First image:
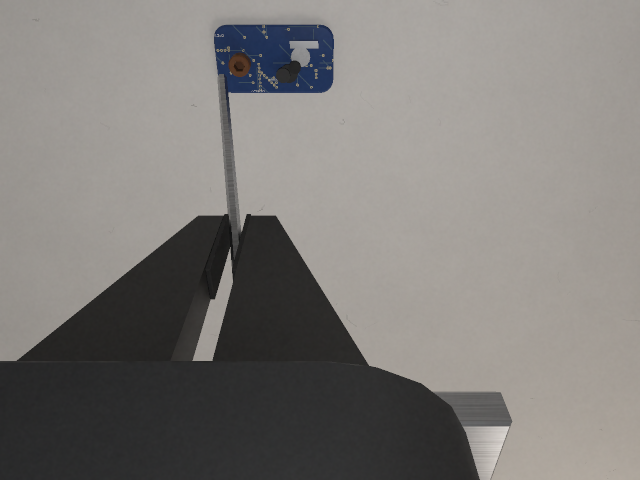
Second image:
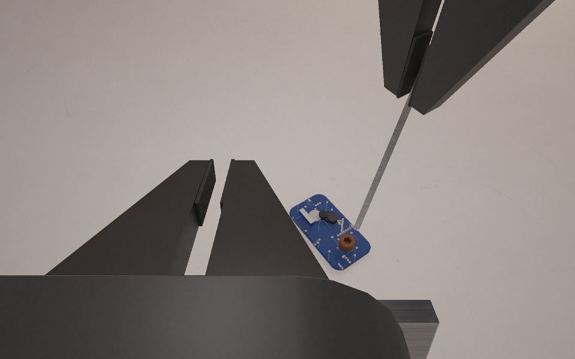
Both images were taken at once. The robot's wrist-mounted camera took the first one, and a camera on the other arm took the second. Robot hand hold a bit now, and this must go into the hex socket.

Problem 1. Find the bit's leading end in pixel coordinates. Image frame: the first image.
[222, 77]
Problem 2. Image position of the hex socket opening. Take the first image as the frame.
[238, 66]
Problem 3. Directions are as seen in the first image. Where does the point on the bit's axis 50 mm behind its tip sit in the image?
[231, 190]
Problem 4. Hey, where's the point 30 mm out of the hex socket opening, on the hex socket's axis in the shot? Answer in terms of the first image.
[224, 87]
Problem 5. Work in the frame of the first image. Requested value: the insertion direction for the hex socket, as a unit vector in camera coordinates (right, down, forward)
[0.00, -0.54, 0.84]
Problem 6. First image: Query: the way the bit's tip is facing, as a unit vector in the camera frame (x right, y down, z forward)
[-0.17, -0.83, 0.52]
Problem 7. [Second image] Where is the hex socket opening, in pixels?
[347, 240]
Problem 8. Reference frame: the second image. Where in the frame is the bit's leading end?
[356, 227]
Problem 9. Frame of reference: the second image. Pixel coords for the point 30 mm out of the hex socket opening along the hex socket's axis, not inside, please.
[356, 206]
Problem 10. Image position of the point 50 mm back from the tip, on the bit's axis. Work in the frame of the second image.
[398, 128]
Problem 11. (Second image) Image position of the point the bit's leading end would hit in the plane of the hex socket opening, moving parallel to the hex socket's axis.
[351, 245]
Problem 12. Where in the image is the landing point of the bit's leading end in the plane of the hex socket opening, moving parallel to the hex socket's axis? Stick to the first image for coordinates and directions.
[230, 65]
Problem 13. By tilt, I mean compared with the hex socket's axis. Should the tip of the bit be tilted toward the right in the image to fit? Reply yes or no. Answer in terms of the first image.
yes
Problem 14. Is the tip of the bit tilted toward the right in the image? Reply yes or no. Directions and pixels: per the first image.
no
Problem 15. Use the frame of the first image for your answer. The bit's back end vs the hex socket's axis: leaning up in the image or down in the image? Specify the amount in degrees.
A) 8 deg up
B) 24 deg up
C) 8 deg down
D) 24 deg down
D
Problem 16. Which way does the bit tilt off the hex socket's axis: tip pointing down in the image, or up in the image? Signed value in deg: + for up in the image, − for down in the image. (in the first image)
24
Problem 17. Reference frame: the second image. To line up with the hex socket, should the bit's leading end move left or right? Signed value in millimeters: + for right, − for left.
-2.5
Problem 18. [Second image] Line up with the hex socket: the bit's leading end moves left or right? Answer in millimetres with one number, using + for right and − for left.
-2.5
